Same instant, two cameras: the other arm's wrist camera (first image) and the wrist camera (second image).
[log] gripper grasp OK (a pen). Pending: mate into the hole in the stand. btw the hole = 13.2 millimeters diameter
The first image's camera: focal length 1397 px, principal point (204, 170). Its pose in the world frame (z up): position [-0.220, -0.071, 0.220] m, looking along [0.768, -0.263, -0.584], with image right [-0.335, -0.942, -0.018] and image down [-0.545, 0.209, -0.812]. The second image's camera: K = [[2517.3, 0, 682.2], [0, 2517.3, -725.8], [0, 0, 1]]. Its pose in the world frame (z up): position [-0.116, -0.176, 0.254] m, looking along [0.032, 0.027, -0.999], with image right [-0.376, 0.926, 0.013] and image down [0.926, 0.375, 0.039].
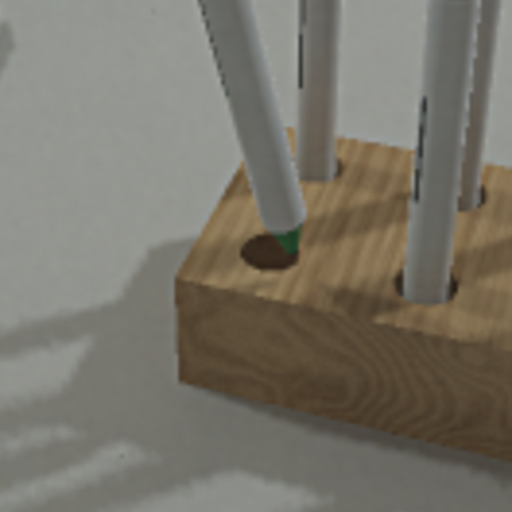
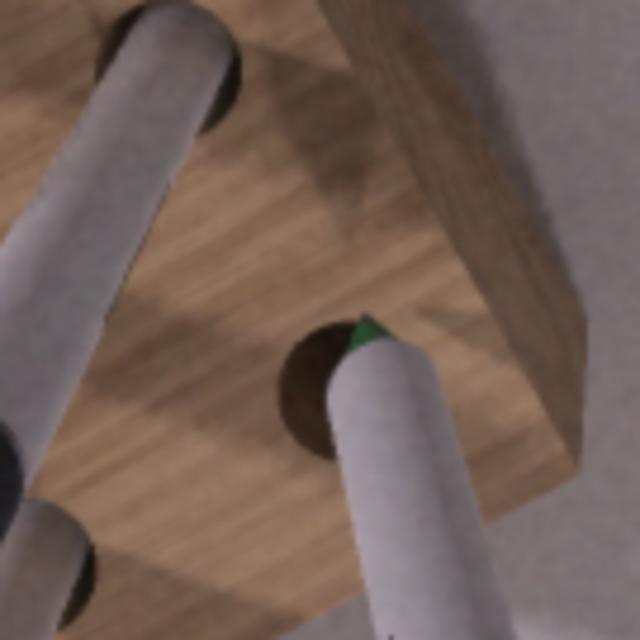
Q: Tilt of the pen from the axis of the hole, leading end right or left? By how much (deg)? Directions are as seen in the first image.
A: Right, 11°
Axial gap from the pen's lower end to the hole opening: 0.5 cm
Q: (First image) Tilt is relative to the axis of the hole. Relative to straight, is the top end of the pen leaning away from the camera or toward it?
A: It leans 8 degrees toward the camera.
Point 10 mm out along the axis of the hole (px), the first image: (271, 215)
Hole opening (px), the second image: (350, 392)
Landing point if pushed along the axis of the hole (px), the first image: (294, 275)
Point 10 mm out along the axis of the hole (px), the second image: (336, 448)
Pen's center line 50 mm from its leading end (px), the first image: (246, 77)
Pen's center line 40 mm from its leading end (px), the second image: (432, 583)
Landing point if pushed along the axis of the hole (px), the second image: (370, 294)
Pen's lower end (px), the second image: (364, 318)
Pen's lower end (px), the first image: (294, 258)
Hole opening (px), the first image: (271, 252)
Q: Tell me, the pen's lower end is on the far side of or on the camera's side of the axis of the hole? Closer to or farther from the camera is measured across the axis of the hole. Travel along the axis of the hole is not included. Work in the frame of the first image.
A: Camera's side
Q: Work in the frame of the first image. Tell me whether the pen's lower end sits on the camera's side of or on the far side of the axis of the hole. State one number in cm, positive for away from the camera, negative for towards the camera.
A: -0.8
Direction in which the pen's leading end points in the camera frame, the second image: [-0.25, -0.08, 0.97]
